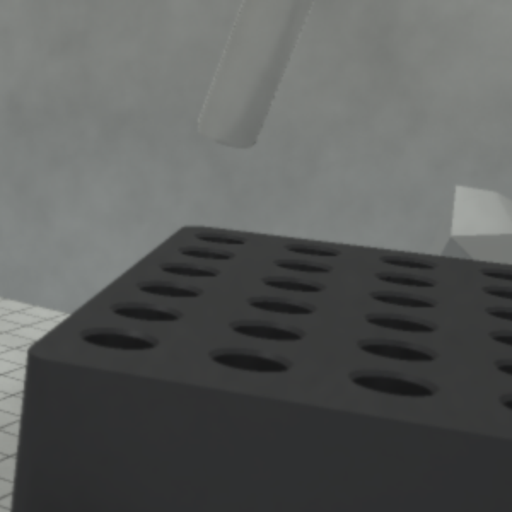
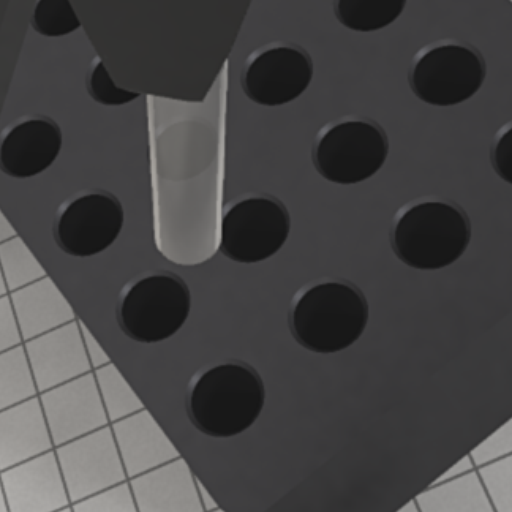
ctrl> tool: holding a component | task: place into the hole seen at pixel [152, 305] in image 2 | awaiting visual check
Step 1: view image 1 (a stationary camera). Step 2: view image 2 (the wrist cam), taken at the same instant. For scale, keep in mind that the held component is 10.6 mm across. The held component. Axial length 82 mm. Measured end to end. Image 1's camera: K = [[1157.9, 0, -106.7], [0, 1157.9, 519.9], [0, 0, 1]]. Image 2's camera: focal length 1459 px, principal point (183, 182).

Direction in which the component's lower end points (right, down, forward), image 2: [0.01, 0.47, 0.88]
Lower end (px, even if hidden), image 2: (188, 237)
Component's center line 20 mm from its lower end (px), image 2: (187, 178)
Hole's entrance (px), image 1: (146, 311)
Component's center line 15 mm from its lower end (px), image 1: (259, 48)
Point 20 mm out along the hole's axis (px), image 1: (161, 209)
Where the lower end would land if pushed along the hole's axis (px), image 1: (191, 336)
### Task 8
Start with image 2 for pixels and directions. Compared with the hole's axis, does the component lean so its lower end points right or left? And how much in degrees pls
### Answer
17° left
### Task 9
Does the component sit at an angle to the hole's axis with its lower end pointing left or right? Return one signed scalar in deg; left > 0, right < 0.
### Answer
17
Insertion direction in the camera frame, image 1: [-0.06, 0.91, 0.41]
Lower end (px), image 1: (225, 136)
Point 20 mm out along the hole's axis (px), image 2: (117, 262)
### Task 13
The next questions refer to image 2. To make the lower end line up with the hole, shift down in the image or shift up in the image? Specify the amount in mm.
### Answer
4.9 mm up
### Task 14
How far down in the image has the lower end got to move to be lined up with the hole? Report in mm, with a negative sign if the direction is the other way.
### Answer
-4.9
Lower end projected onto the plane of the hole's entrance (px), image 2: (244, 319)
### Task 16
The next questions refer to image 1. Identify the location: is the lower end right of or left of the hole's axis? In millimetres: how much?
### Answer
9.2 mm right
